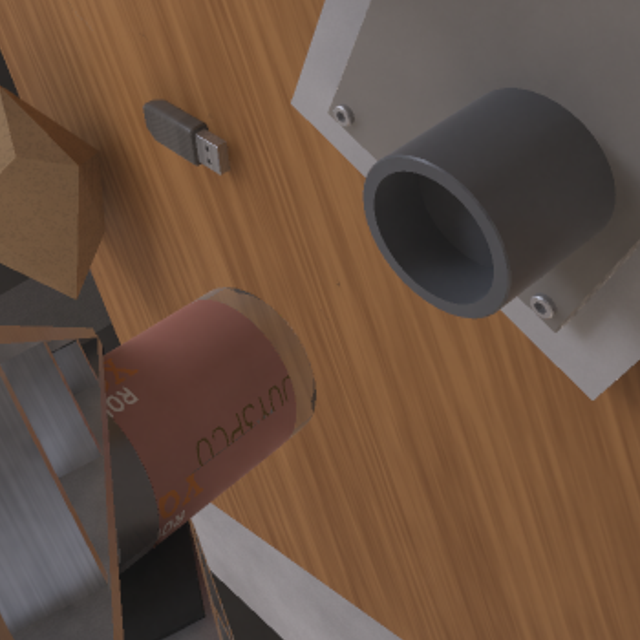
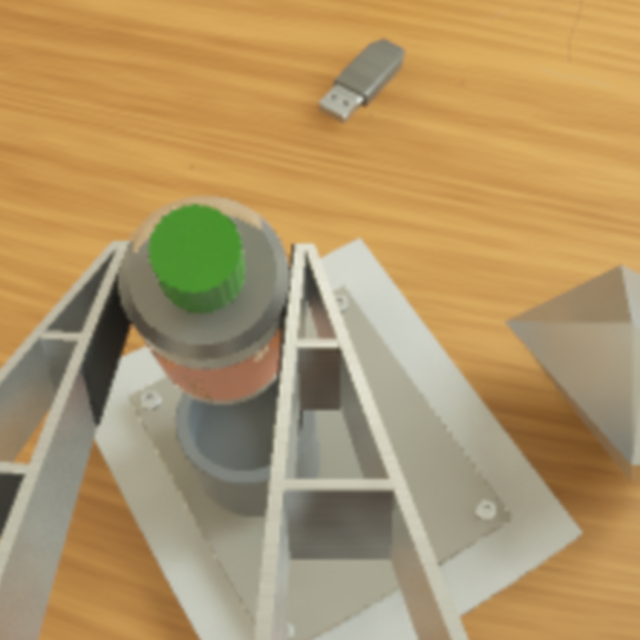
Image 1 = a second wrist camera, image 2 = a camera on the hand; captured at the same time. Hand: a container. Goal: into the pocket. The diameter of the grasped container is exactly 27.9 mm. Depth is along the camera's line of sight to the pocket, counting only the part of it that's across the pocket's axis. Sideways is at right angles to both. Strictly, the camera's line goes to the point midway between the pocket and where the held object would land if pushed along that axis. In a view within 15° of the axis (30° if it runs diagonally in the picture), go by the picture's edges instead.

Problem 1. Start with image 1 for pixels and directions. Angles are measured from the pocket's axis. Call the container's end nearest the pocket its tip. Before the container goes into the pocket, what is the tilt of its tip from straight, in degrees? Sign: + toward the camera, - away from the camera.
-14°
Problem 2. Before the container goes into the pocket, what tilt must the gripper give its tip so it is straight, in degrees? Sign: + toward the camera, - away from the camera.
+14°
